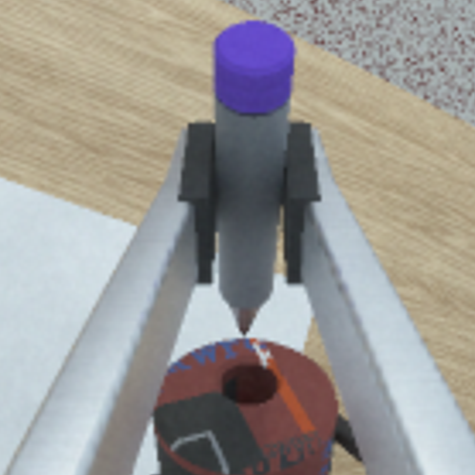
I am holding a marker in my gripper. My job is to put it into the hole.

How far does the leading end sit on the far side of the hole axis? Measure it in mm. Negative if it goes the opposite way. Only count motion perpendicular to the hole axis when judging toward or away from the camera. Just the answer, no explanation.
7.1
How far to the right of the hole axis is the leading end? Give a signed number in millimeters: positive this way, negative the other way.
-1.4
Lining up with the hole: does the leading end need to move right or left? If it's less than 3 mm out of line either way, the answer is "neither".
neither
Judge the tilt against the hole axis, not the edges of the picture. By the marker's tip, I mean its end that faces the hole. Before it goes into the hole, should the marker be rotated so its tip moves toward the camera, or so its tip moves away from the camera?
It should be rotated so its tip moves toward the camera.
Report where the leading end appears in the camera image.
[244, 334]
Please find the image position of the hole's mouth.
[249, 379]
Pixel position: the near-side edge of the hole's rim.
[249, 401]
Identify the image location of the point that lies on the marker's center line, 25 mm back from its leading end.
[245, 291]
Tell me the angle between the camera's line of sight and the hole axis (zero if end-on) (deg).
44
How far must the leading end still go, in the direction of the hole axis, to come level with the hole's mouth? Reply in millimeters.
11.9 mm
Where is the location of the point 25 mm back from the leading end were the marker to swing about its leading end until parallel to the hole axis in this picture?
[243, 266]
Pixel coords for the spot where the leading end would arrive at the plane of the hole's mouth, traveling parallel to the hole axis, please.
[244, 362]
